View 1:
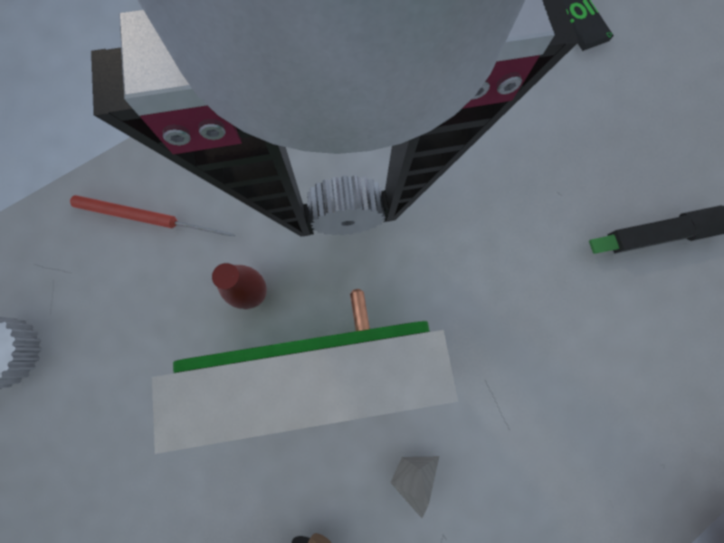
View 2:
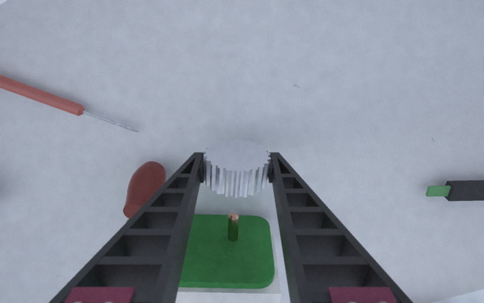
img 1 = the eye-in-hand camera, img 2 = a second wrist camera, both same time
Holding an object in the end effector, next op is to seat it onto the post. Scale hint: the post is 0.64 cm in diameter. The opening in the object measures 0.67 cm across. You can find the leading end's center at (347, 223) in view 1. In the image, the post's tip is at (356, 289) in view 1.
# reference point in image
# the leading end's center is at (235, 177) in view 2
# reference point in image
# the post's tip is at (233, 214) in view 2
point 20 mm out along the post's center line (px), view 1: (349, 247)
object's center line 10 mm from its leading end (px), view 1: (345, 202)
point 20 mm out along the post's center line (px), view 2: (234, 187)
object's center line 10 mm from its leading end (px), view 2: (236, 161)
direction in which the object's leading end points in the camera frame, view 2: [-0.07, 0.87, 0.49]
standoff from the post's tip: 3.00 cm
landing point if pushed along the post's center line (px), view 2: (234, 220)
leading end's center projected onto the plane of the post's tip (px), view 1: (357, 287)
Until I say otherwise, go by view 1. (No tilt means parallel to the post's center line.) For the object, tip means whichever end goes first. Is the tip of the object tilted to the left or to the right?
The tip is tilted to the left.
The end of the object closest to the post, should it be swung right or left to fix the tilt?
It should be swung right.
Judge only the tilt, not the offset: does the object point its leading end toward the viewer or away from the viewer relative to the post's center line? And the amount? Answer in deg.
0.5° away
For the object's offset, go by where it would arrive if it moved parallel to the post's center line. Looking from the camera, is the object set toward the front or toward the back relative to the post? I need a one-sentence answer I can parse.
It is set toward the front.
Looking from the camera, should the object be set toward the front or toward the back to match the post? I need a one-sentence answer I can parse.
It should be set toward the back.
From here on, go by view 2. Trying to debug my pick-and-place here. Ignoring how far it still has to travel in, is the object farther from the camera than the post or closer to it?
Closer
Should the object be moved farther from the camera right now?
Yes
